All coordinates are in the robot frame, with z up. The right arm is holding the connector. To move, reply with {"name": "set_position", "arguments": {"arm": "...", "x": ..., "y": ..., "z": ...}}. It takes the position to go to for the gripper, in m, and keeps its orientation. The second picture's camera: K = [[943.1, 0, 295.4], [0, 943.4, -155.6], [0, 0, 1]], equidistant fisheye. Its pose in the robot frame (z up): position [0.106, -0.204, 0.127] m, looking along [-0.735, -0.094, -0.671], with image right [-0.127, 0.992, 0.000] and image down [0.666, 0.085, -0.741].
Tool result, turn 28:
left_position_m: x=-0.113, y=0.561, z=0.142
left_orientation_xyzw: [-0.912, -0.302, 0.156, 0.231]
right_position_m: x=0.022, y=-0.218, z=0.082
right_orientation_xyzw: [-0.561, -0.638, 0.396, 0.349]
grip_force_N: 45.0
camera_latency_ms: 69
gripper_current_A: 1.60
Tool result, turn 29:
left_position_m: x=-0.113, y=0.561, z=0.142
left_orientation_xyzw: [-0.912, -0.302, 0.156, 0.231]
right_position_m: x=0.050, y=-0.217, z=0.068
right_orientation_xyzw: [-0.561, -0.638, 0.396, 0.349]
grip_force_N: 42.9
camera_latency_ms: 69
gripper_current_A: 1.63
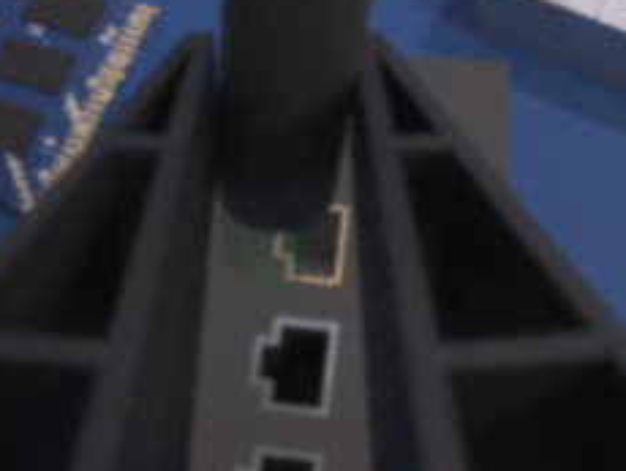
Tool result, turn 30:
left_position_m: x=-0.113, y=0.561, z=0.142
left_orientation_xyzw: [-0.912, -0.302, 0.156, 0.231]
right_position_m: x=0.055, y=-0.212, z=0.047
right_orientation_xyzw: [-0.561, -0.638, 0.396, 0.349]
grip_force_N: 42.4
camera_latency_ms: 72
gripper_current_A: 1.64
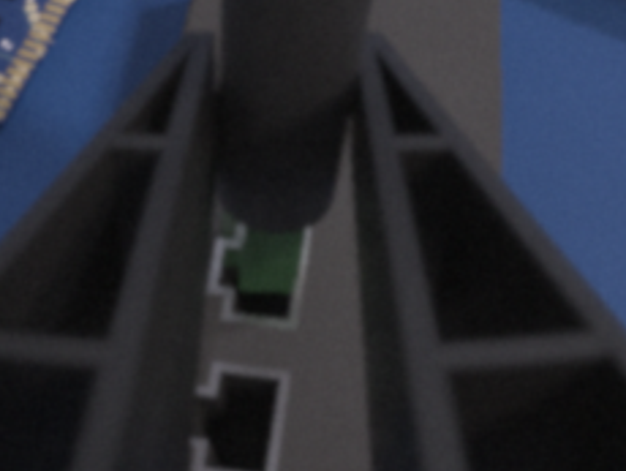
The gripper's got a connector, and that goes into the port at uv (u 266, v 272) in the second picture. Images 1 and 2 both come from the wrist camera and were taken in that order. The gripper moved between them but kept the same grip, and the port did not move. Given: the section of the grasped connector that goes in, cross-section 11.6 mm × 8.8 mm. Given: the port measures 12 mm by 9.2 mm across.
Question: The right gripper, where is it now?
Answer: x=0.055, y=-0.212, z=0.047
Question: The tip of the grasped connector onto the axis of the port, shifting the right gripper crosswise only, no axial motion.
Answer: {"name": "set_position", "arguments": {"arm": "right", "x": 0.056, "y": -0.212, "z": 0.047}}
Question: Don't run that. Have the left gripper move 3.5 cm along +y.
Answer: {"name": "set_position", "arguments": {"arm": "left", "x": -0.113, "y": 0.596, "z": 0.142}}
